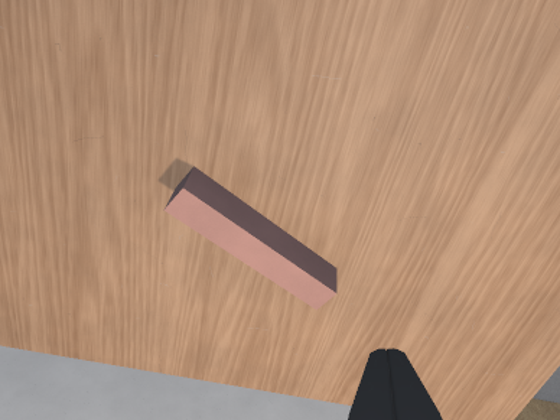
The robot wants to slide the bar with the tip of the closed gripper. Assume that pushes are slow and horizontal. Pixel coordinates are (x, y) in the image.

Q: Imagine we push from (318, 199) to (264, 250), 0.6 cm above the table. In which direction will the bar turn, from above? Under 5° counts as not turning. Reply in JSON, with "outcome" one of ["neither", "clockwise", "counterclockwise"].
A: {"outcome": "clockwise"}
